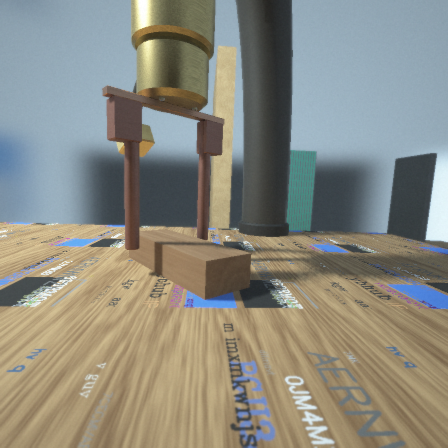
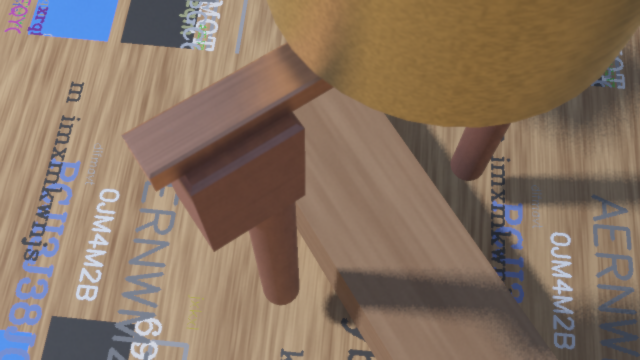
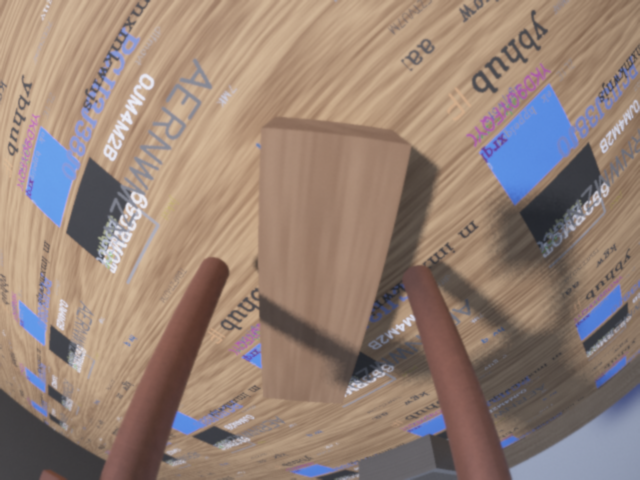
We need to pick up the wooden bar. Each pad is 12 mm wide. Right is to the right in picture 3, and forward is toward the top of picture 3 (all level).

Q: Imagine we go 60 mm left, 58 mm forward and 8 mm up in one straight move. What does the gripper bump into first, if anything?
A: The wooden bar
